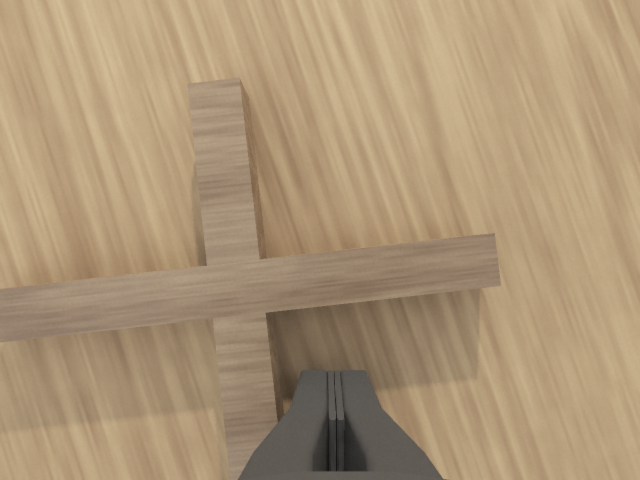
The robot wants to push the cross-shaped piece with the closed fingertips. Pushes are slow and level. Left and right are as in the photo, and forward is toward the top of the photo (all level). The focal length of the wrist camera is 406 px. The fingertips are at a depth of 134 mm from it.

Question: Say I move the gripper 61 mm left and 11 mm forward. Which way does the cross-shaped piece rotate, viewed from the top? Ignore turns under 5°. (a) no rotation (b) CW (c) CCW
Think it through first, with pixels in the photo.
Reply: The push goes from [333, 402] to [148, 367].
In the photo, it goes mostly left.
The center of mass is at [241, 286].
The push's line passes below the center of mass.
Pushing left, below the center of mass, turns it clockwise.
Answer: b

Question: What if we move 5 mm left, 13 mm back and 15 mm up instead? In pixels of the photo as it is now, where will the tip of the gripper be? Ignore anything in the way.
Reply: [318, 465]

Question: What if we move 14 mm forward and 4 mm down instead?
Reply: [333, 355]
